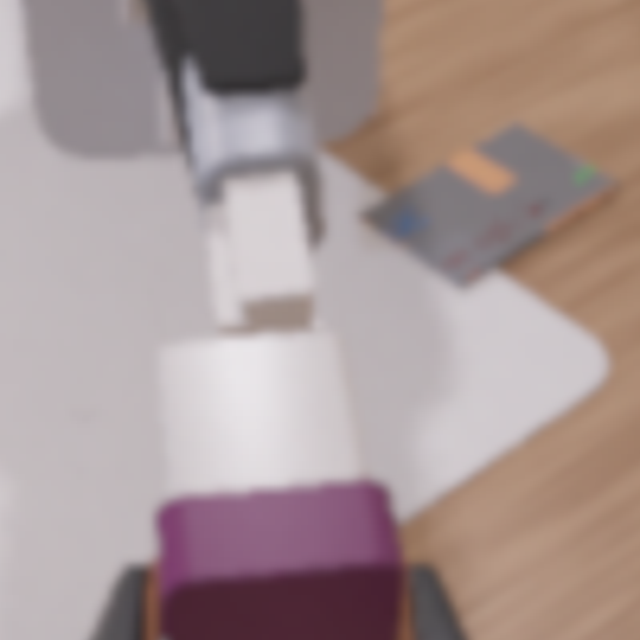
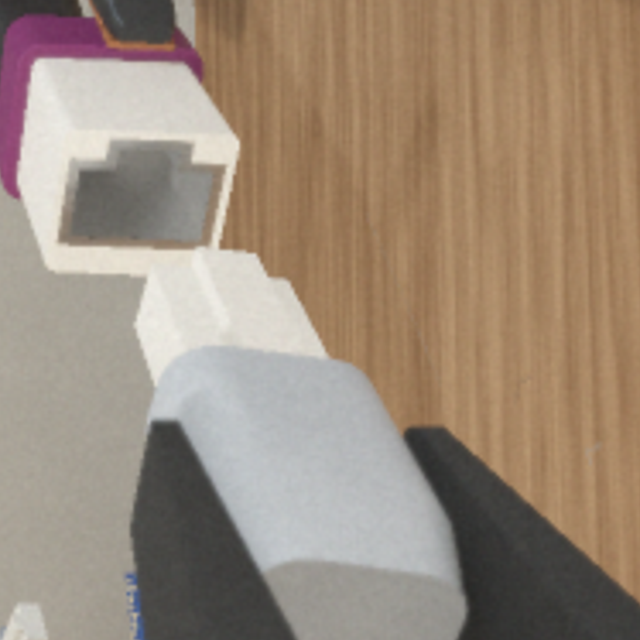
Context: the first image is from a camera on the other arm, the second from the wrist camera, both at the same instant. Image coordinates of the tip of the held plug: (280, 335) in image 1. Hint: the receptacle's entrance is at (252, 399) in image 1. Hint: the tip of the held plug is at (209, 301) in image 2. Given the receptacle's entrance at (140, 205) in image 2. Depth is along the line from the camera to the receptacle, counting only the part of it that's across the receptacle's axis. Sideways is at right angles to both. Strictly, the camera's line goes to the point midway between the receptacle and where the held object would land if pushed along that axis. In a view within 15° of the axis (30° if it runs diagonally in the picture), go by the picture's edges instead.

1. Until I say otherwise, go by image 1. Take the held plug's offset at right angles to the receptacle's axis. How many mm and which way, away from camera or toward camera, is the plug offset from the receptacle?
4.3 mm away from the camera.
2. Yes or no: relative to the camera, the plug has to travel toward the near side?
Yes
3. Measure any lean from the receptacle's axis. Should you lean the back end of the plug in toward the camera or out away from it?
away
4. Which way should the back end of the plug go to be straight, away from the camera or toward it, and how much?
Away from the camera, 3 degrees.
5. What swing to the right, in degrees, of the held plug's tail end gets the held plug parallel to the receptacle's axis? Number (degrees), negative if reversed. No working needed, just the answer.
0
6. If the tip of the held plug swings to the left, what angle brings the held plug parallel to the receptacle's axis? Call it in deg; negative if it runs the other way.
0
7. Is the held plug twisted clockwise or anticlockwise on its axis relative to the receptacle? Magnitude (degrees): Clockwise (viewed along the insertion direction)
clockwise, 4°
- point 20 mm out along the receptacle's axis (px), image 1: (231, 233)
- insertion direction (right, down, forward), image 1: [0.10, 0.74, -0.66]
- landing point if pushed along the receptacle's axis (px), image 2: (177, 239)
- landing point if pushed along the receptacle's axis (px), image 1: (293, 424)
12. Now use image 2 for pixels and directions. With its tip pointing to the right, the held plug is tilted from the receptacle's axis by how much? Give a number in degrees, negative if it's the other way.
3
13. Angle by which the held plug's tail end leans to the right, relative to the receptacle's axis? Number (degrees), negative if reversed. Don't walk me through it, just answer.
-3
